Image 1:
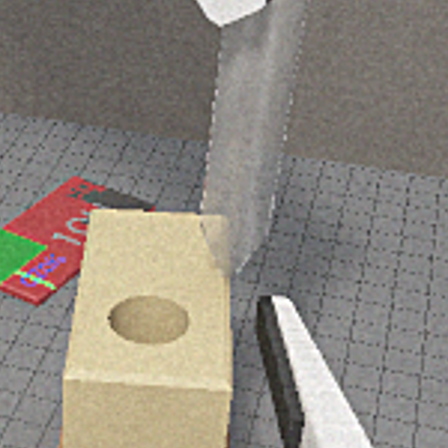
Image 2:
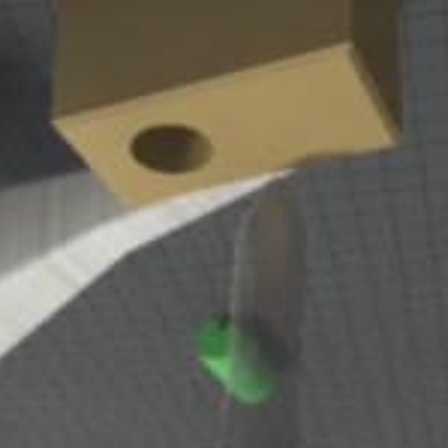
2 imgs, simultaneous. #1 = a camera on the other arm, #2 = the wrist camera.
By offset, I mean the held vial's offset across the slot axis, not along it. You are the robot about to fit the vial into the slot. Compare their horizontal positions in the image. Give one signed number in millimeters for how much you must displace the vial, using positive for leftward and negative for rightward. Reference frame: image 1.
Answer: +11.9 mm
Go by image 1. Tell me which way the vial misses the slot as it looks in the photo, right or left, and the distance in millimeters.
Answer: Right, 11.9 millimeters
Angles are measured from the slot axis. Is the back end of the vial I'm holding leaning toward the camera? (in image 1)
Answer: Yes.
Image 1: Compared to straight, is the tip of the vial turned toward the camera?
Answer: No
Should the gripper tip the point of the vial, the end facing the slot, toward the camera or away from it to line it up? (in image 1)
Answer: Toward the camera
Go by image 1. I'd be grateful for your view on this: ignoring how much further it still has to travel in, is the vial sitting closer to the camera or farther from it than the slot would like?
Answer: farther
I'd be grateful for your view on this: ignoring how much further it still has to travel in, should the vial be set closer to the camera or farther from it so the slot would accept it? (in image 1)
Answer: closer
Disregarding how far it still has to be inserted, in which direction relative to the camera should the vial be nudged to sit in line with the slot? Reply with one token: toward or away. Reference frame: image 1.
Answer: toward
